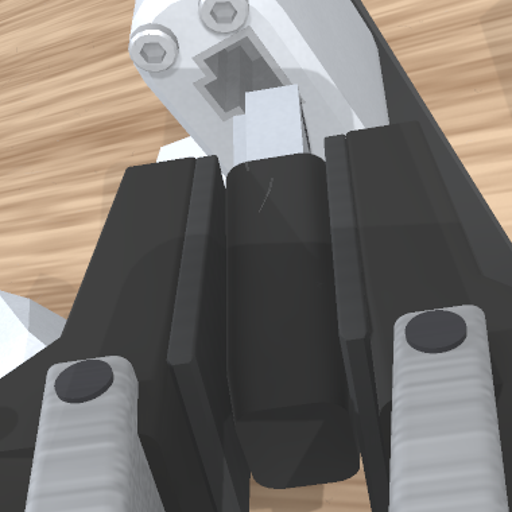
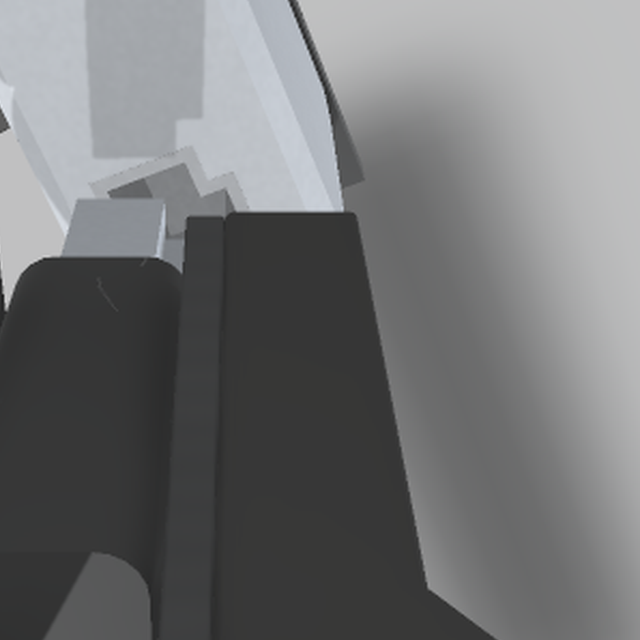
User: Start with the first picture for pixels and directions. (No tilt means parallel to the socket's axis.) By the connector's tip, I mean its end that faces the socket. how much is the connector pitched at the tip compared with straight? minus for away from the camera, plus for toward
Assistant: +1.9°
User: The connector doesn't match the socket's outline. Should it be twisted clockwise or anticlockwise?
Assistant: anticlockwise
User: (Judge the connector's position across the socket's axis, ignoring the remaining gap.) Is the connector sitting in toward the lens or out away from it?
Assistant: out
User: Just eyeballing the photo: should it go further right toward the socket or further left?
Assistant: It should go further left.
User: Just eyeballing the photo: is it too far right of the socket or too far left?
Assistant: It's too far right.
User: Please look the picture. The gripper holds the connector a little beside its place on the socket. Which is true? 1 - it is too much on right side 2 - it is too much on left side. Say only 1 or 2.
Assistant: 1
